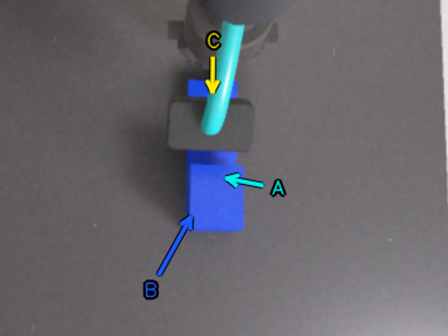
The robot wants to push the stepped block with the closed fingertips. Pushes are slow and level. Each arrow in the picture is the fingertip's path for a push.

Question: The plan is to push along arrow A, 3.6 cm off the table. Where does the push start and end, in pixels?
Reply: From (261, 185) to (227, 178)

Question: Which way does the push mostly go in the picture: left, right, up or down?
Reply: left

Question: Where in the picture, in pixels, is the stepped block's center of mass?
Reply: (212, 177)

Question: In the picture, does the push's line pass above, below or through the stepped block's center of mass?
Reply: Through it

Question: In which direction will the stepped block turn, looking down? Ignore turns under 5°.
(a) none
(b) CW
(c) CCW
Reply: a
